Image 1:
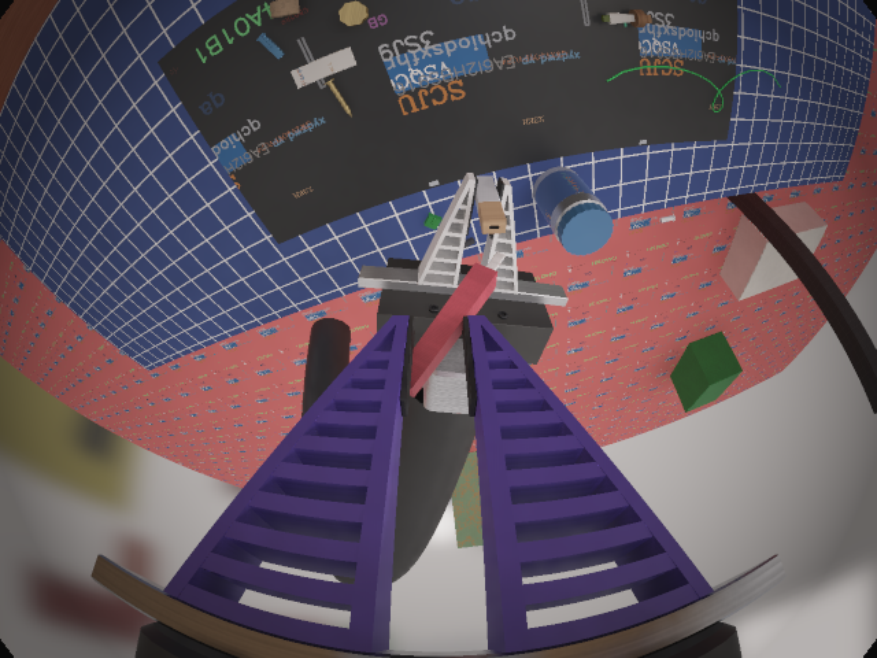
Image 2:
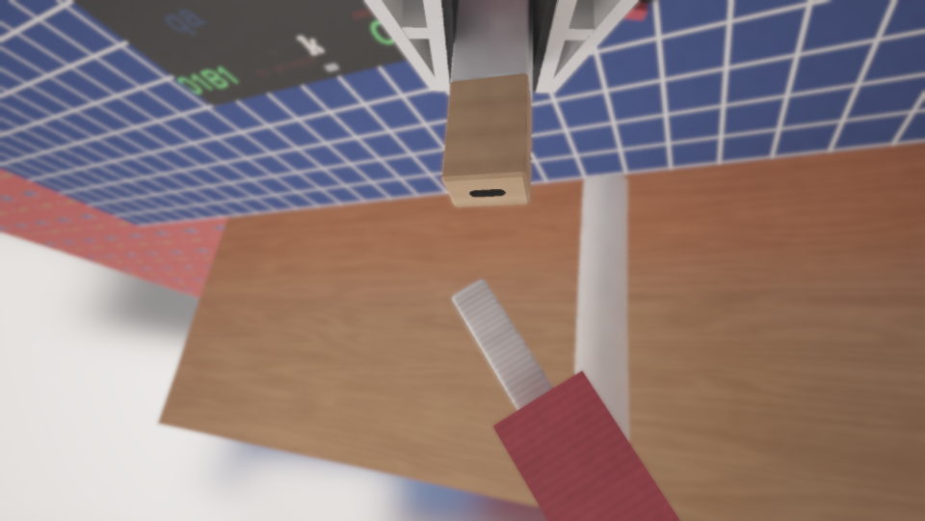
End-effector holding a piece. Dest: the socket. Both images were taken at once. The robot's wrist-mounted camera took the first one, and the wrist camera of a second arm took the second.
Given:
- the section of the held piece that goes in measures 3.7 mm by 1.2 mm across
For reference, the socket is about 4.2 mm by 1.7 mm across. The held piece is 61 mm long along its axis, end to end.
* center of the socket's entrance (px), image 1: (494, 227)
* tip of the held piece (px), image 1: (501, 254)
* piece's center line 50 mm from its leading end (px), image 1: (424, 358)
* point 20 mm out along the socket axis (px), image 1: (502, 261)
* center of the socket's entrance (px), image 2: (487, 193)
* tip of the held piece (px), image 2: (467, 288)
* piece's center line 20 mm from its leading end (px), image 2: (591, 489)
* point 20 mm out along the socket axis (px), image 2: (478, 373)
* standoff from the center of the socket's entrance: 12 mm
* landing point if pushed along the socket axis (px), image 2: (474, 179)
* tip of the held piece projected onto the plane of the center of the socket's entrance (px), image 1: (496, 233)

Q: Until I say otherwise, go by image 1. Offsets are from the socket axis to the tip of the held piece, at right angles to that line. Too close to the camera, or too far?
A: Too far.

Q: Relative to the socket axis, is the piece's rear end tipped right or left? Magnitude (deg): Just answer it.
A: left, 33°

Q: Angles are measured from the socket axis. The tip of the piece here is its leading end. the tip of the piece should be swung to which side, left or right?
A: left

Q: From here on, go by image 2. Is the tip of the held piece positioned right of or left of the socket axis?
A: left

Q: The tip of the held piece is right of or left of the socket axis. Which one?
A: left

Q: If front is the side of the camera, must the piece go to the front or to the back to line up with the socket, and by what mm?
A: To the back, 3 mm.

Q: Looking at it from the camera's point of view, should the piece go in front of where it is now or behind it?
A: behind
